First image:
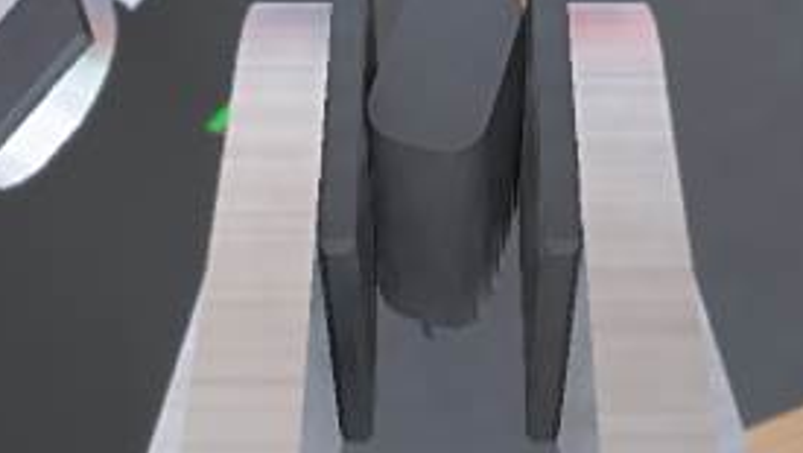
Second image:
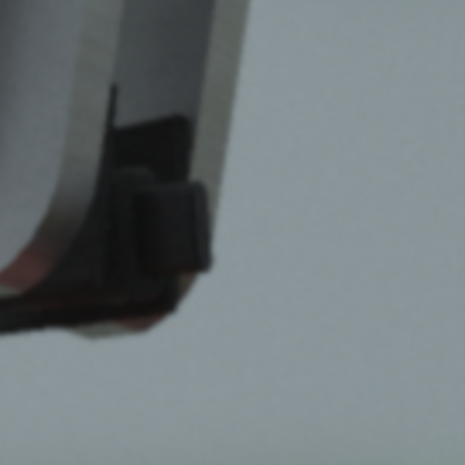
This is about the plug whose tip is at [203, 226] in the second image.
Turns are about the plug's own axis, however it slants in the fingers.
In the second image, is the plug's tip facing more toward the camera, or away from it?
Toward

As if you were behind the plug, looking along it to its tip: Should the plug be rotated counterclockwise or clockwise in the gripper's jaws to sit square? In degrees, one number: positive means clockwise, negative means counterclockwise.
-16

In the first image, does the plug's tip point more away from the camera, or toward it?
Away
